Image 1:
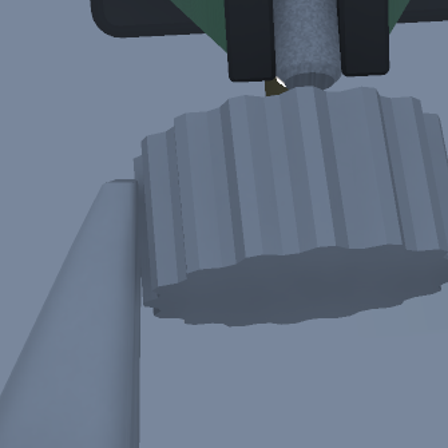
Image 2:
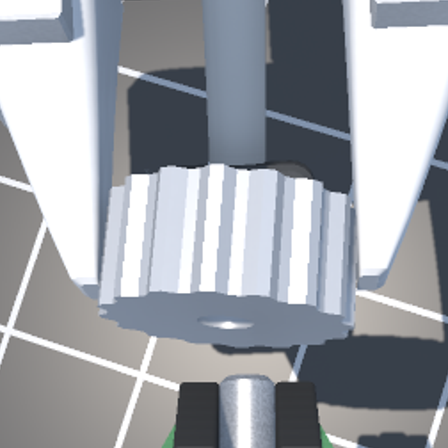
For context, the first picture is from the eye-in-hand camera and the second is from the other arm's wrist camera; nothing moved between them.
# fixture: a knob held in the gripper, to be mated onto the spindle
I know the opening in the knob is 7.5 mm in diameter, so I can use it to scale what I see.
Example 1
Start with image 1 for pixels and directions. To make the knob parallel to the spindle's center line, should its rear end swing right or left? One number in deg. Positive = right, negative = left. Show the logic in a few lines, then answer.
Leading end at (286, 149)
10 mm back along its center line: (298, 237)
If it were straight, that would be at (291, 238)
The difference has a component of 6.8 px right
At about 9.43 px/mm, that's 6.8 / 9.43 = 0.7 mm
Its rear end leans asin(0.7 / 10) = 4° that way, so its leading end points left
So: -4
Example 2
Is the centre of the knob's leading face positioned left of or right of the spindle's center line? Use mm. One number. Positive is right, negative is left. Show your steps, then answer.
Leading end at (286, 149), spindle at (309, 82)
Gap along the axis ≈ 7.0 mm
Pushed straight on, it lands at (283, 91)
Its miss has a component of 26.2 px left
Scale that way ≈ 8.99 px/mm
Offset = 26.2 / 8.99 = 2.9 mm
So: -2.9
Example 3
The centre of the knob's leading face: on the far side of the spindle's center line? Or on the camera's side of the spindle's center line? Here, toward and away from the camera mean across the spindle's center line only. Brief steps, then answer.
Leading end at (286, 149), spindle at (309, 82)
Gap along the axis ≈ 7.0 mm
Pushed straight on, it lands at (283, 91)
Its miss has a component of 6.9 px away from the camera
Scale that way ≈ 3.54 px/mm
Offset = 6.9 / 3.54 = 1.9 mm
So: far side
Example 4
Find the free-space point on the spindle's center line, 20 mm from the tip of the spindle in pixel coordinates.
(320, 260)
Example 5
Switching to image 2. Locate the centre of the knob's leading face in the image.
(225, 322)
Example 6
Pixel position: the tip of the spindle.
(247, 377)
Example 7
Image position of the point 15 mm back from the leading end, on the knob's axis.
(233, 213)
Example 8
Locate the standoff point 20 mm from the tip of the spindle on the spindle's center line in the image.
(246, 231)
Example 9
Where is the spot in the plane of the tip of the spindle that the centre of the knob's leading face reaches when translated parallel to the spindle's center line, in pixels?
(225, 375)
